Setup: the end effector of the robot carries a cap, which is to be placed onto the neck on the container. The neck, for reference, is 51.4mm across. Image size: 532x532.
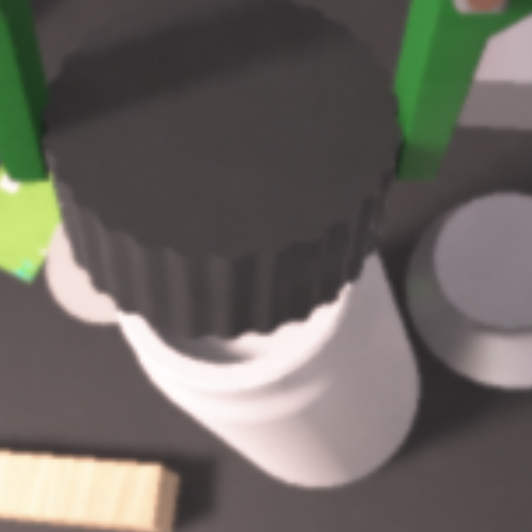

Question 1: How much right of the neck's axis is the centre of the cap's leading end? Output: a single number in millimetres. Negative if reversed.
4.9
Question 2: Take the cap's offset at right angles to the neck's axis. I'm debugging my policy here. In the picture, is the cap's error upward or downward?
Upward
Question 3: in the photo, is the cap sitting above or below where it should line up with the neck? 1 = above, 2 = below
1
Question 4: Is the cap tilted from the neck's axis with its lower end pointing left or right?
left
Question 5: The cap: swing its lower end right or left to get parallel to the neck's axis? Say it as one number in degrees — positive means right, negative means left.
15.3
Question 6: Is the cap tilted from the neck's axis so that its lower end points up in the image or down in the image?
down
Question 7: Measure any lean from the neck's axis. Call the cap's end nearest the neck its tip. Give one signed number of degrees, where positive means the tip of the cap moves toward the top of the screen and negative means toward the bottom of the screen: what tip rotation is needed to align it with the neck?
10.3
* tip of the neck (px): [230, 262]
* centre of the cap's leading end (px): [221, 198]
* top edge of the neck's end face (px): [230, 156]
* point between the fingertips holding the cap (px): [221, 151]
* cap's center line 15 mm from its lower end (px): [221, 145]
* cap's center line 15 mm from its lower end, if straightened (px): [197, 160]
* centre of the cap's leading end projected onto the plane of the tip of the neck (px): [253, 247]
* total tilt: 18.6°
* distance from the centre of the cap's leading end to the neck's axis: 5.6 mm
